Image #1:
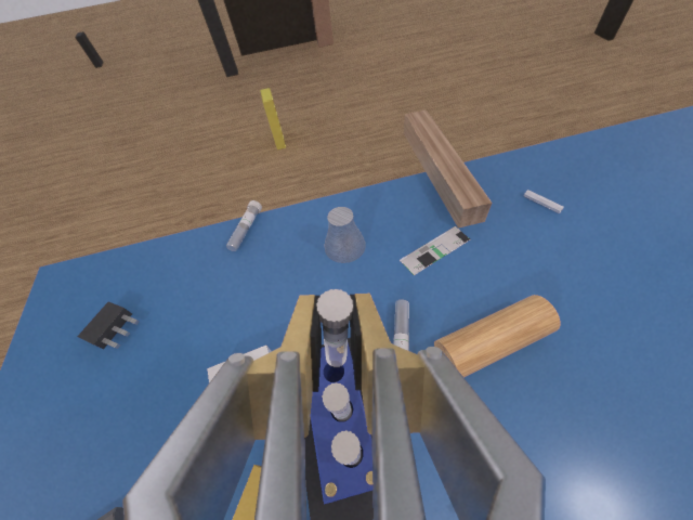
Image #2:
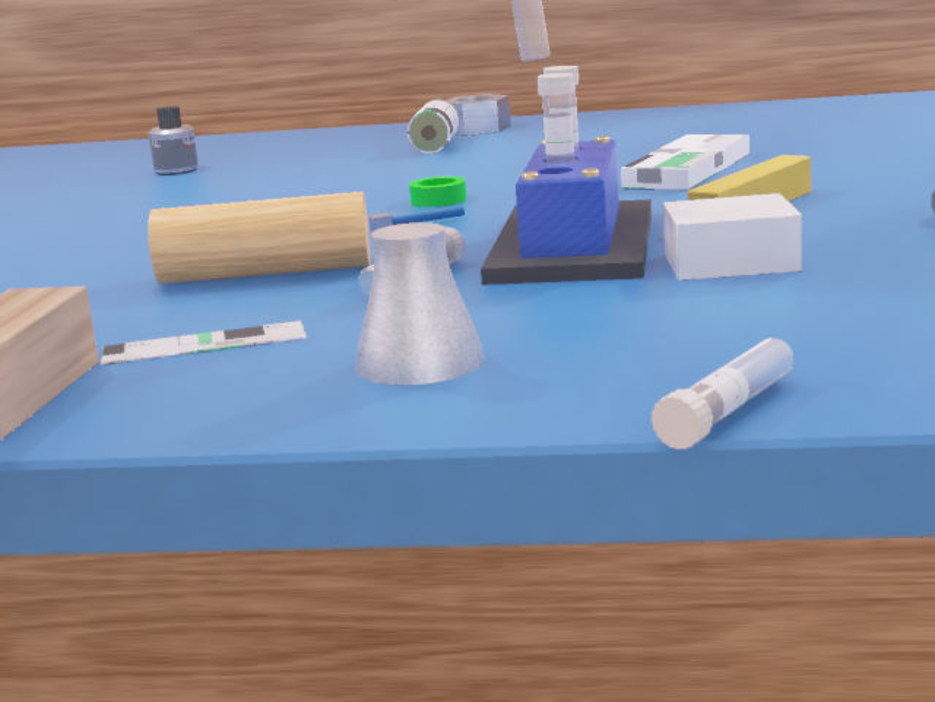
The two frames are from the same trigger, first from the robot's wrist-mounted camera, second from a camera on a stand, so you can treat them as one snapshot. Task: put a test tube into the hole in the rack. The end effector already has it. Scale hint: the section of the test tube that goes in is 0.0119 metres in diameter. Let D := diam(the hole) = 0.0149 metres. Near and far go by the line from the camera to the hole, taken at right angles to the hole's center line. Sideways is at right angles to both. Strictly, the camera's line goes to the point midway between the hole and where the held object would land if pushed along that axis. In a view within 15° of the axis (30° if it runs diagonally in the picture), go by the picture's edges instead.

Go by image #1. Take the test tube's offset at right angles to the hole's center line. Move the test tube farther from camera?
Yes

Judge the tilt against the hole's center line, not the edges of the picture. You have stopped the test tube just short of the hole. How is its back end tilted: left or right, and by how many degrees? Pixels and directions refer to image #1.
Right, 5.8°

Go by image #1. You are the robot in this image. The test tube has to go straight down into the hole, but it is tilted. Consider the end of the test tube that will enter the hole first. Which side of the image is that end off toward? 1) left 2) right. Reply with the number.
1

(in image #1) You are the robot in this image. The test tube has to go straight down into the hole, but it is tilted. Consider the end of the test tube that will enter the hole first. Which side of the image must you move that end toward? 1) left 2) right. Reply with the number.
2

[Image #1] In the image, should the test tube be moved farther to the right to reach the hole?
No

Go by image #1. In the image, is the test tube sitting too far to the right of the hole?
Yes
